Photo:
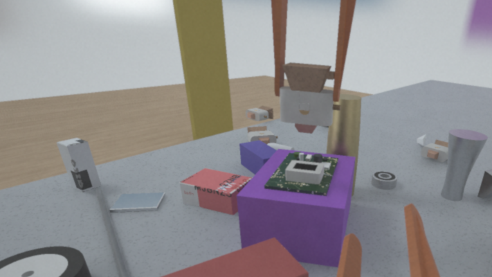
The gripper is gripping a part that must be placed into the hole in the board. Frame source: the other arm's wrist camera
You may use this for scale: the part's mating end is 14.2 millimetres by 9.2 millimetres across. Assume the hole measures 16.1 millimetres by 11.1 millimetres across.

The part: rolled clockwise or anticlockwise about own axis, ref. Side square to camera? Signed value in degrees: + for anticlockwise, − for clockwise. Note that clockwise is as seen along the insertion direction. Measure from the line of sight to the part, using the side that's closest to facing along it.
-12
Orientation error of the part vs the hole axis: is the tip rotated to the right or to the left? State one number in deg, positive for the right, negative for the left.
0
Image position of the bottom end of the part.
(306, 131)
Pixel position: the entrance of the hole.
(305, 166)
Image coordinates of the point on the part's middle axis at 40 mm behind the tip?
(307, 70)
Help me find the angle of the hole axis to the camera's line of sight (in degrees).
67°
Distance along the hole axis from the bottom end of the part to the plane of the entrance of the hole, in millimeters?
26.4 mm
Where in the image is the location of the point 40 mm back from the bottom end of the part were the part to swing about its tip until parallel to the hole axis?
(307, 70)
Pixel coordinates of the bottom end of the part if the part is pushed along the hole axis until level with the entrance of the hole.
(305, 166)
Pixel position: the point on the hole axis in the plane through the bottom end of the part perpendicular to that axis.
(306, 131)
